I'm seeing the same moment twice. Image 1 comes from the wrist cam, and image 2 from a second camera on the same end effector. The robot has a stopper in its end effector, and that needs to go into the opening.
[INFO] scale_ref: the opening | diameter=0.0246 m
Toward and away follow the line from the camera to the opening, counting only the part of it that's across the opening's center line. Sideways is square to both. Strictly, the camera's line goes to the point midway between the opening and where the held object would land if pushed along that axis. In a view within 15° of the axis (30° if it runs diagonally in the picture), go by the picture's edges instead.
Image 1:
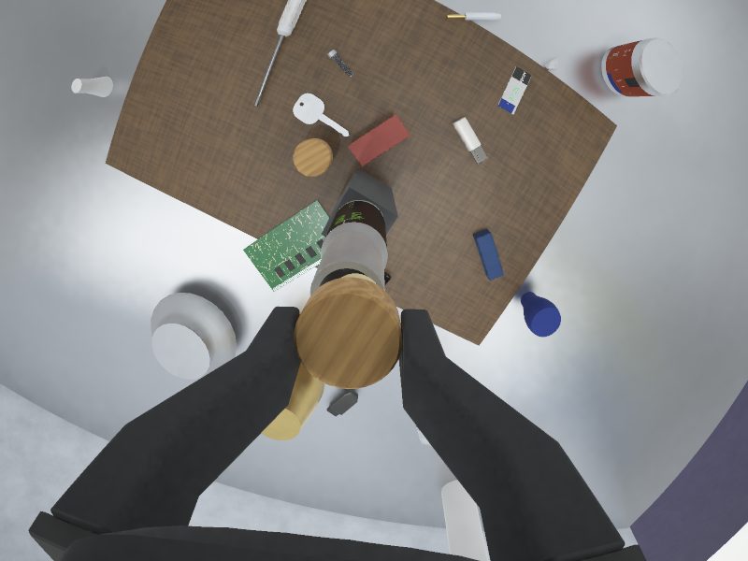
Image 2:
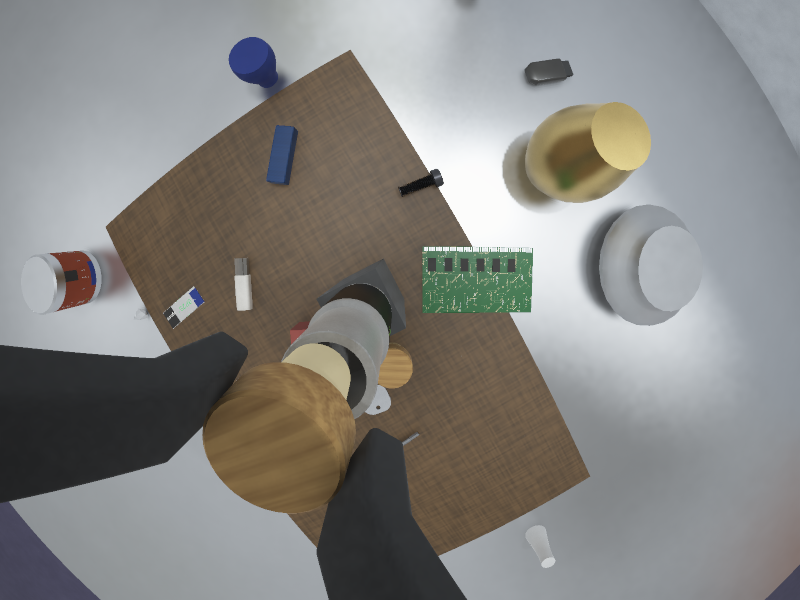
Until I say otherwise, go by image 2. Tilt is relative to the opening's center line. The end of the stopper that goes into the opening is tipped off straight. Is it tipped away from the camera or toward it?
toward
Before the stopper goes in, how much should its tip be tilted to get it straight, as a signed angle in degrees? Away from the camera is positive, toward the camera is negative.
+7.1°
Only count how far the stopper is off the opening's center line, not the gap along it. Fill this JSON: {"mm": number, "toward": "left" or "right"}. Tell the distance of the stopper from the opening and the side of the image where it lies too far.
{"mm": 4, "toward": "left"}
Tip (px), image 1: (355, 298)
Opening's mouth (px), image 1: (347, 296)
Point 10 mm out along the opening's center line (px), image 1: (345, 306)
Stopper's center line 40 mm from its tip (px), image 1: (348, 336)
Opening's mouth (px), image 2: (327, 380)
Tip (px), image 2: (317, 375)
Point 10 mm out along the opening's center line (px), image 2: (321, 391)
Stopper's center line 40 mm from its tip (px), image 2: (276, 447)
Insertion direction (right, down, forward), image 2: [0.00, -0.15, 0.99]
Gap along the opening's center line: 1 mm
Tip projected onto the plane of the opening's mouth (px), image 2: (318, 373)
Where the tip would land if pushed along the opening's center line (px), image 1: (355, 296)
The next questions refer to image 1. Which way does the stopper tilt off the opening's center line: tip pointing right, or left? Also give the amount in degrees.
Right, 1.4°
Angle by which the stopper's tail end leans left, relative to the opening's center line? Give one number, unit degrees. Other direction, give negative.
1.4
